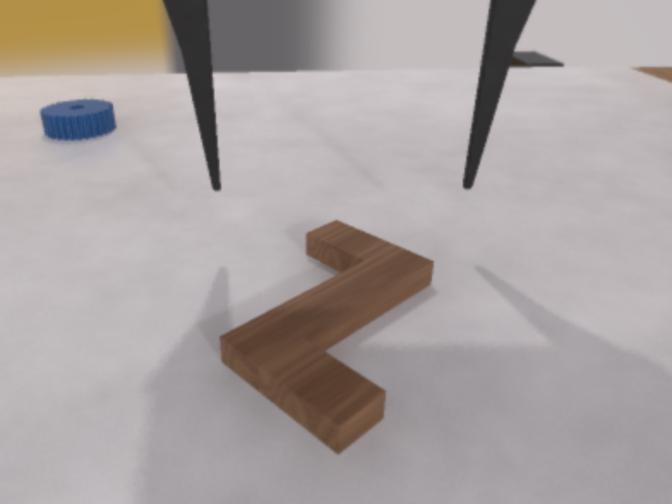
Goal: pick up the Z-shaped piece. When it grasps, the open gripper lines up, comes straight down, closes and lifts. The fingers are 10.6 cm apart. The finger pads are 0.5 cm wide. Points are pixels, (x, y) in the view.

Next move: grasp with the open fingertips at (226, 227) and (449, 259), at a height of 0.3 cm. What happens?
It slips out as the fingers close.
